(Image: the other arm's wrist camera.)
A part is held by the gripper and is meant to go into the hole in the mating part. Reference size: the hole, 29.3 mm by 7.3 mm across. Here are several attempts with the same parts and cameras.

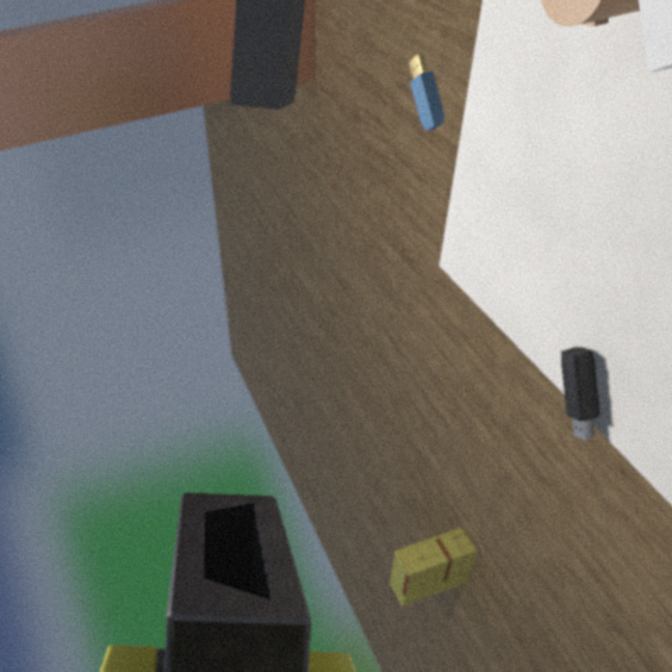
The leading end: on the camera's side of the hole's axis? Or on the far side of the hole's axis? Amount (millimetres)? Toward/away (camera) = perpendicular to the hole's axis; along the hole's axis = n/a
Far side, 5 mm

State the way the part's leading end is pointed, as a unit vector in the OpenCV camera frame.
[-0.07, 0.93, 0.37]

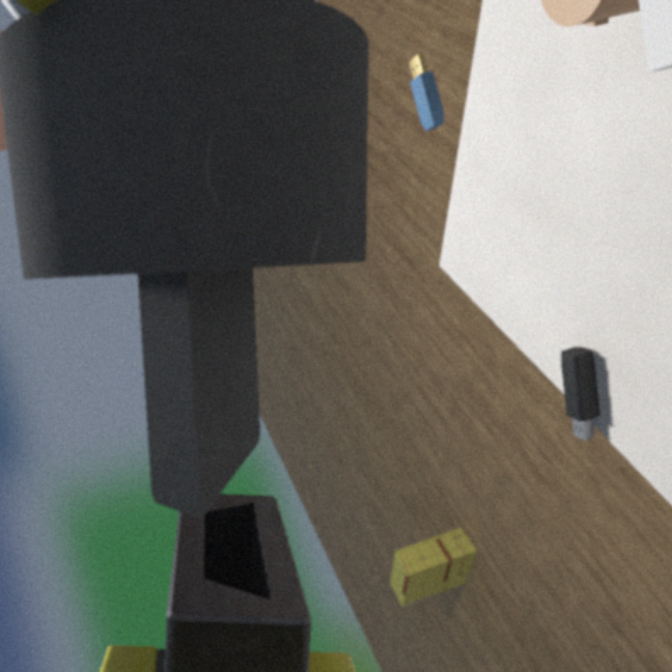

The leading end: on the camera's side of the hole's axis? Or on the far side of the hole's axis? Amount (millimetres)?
Camera's side, 10 mm

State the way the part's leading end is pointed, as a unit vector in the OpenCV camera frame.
[0.05, 0.99, 0.10]

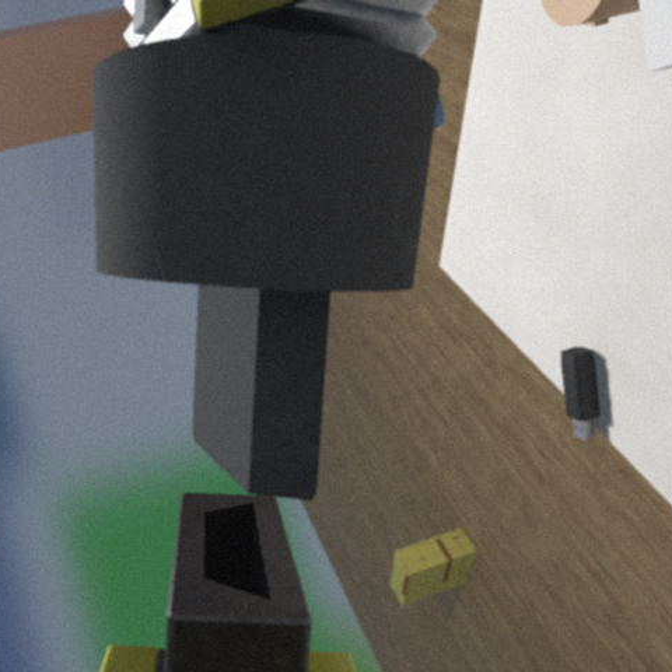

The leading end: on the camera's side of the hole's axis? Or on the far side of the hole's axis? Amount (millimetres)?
Camera's side, 3 mm

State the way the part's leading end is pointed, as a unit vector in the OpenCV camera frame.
[-0.05, 0.99, 0.14]
